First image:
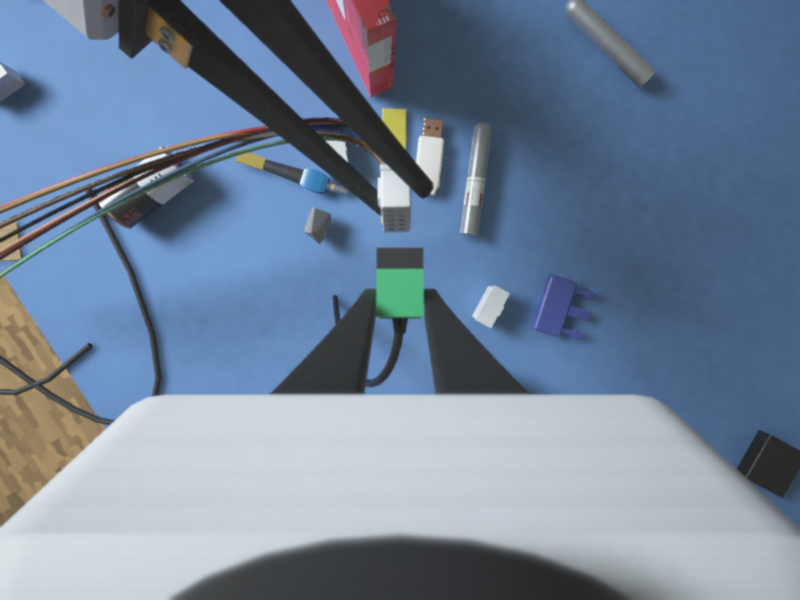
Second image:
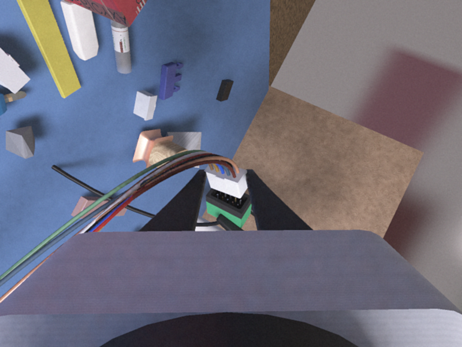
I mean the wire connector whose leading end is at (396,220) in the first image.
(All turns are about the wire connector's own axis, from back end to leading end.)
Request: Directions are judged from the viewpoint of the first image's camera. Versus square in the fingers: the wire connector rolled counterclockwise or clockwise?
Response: Counterclockwise
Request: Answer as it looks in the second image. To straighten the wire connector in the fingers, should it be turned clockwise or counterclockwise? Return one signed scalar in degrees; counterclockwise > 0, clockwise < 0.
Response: 31
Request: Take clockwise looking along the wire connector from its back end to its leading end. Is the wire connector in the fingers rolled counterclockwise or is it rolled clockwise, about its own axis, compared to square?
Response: Clockwise
